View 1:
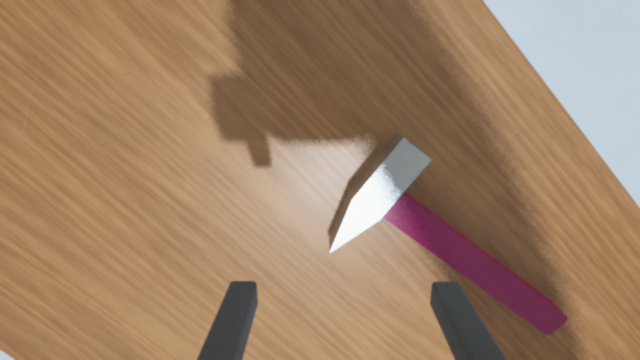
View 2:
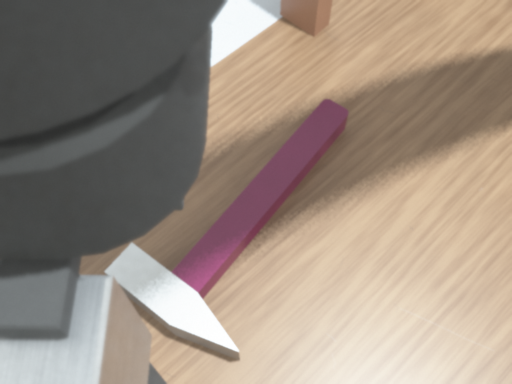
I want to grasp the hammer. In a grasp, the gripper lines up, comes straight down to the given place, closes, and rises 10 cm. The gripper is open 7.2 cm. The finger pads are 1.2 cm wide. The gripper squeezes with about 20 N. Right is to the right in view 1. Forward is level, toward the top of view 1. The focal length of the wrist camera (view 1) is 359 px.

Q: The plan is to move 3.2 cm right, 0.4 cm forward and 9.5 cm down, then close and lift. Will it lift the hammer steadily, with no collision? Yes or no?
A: Yes

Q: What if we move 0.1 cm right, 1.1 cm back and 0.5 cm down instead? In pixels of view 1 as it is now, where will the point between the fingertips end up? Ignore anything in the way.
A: (345, 308)

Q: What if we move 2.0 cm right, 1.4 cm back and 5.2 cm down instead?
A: (373, 261)

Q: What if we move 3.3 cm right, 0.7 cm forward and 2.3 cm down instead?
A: (411, 251)

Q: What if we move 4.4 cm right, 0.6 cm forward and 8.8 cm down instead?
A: (405, 203)
